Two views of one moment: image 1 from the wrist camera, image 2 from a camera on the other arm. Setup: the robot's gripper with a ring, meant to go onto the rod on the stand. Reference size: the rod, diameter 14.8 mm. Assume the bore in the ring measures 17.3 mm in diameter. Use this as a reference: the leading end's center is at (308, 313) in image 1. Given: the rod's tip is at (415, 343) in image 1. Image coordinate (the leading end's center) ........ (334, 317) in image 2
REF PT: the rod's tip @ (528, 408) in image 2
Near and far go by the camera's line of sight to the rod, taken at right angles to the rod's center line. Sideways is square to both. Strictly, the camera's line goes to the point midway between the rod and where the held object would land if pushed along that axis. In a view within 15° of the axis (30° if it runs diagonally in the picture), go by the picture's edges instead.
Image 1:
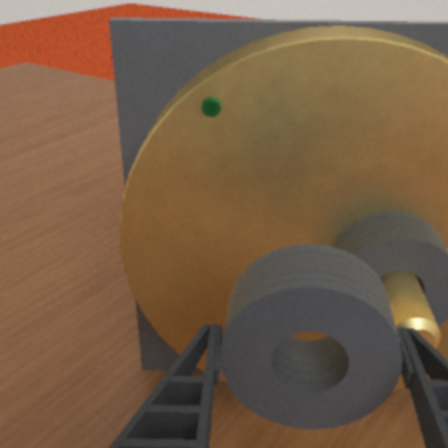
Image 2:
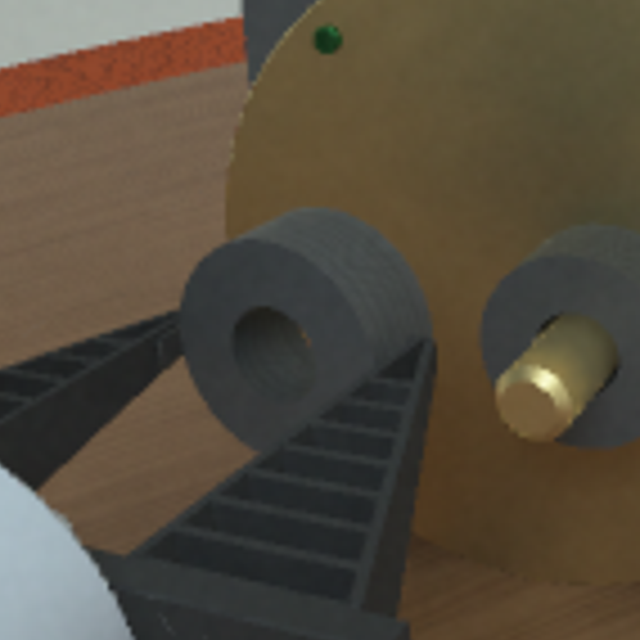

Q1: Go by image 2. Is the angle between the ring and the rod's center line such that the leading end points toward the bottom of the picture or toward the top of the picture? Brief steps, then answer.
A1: Leading end at (334, 317)
10 mm back along its center line: (301, 337)
If it were straight, that would be at (305, 339)
The difference has a component of 4.0 px toward the top of the picture
At about 5.9 px/mm, that's 4.0 / 5.9 = 0.7 mm
Its back end leans asin(0.7 / 10) = 4° that way, so its leading end points toward the bottom of the picture
So: down

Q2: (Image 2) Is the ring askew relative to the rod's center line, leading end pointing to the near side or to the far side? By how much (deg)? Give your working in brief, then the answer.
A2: Leading end at (334, 317)
10 mm back along its center line: (301, 337)
If it were straight, that would be at (305, 339)
The difference has a component of 1.4 px to the far side
At about 4.56 px/mm, that's 1.4 / 4.56 = 0.3 mm
Its back end leans asin(0.3 / 10) = 2° that way, so its leading end points to the near side
So: 2 deg to the near side

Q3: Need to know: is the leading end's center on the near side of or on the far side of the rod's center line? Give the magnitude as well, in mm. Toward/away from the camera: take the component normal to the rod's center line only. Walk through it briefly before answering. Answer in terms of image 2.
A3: Image 2: leading end at (334, 317), rod at (528, 408)
Image 1: leading end at (308, 313), rod at (415, 343)
Let g be the gap along the axis, d the offset away from image 2's camera, and s the offset downward in image 2
s ≈ -34.8 mm
In image 2 it looks 10.5 mm out along the axis: 0.58 g + 0.81 d + 0.1 s = 10.5
In image 1 it looks -22.2 mm across the axis (right is positive): -0.93 d + 0.36 s = -22.2
Solving: g = 9.6 mm, d = 10.4 mm
So: 10.4 mm to the far side
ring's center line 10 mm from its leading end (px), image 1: (309, 339)
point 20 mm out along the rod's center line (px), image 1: (436, 398)
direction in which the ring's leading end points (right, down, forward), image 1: [0.08, -0.42, 0.90]
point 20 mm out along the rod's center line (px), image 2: (481, 461)
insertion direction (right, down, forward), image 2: [0.35, -0.47, 0.81]
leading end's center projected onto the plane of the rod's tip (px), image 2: (361, 296)
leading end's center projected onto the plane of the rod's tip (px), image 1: (305, 290)
